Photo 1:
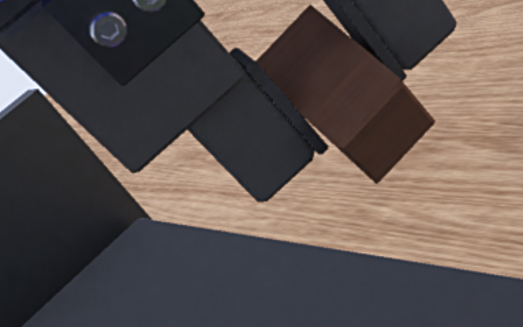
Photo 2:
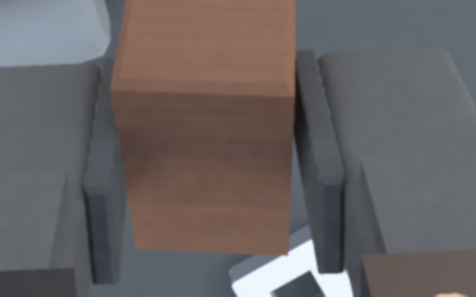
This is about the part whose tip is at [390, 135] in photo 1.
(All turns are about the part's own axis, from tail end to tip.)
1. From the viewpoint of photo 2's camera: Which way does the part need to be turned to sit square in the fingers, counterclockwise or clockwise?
Counterclockwise
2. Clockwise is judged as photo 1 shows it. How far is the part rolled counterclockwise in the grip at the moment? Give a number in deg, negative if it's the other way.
6.0
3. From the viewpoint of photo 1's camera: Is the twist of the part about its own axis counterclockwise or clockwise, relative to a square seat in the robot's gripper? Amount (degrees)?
6.0 deg counterclockwise
